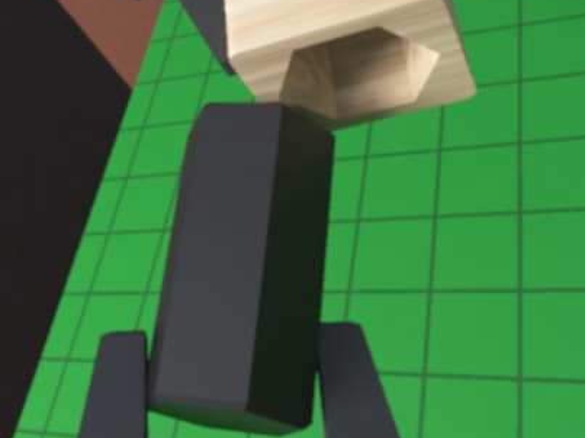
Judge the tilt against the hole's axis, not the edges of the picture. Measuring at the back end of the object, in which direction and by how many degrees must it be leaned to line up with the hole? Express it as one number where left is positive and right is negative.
-11.3°

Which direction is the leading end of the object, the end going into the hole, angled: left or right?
right

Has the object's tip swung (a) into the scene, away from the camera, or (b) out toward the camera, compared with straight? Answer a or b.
b

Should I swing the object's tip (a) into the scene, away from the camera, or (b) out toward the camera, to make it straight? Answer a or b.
a

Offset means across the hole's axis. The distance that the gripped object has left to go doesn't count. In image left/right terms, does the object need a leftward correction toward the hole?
No

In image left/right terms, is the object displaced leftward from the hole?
Yes

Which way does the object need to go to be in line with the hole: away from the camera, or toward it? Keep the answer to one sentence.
It needs to go toward the camera.

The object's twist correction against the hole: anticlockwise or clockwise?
The twist correction is anticlockwise.
